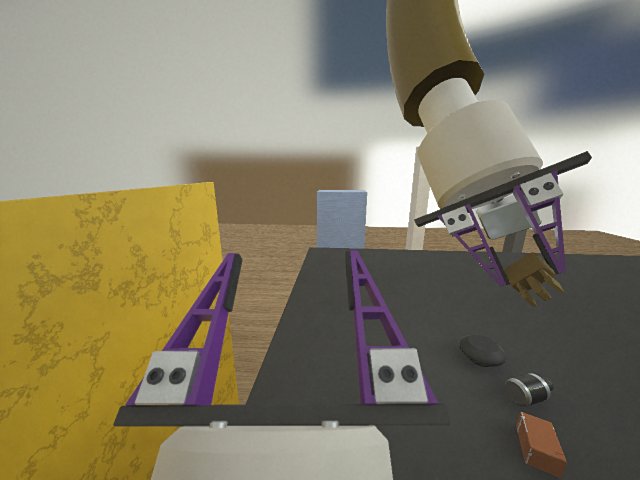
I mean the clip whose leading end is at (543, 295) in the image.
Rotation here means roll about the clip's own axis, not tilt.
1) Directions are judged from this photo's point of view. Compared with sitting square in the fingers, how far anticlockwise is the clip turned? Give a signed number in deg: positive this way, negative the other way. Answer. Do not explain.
24
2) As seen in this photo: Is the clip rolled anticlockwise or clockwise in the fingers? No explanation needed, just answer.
anticlockwise
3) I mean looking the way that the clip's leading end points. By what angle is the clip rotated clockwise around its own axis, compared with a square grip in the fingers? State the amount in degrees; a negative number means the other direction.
24
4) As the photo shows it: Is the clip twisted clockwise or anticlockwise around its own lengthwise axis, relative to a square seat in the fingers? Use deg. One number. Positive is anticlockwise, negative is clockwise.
24
